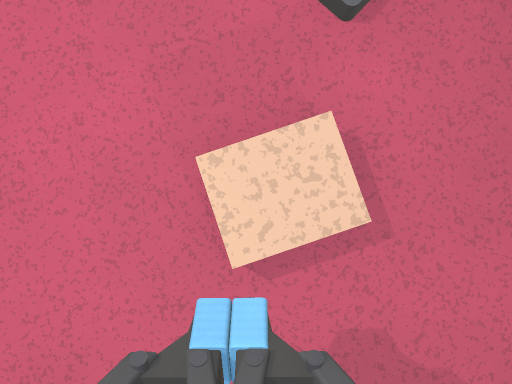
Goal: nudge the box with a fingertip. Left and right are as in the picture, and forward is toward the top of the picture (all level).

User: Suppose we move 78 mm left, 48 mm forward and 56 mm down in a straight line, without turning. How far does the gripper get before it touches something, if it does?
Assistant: All the way
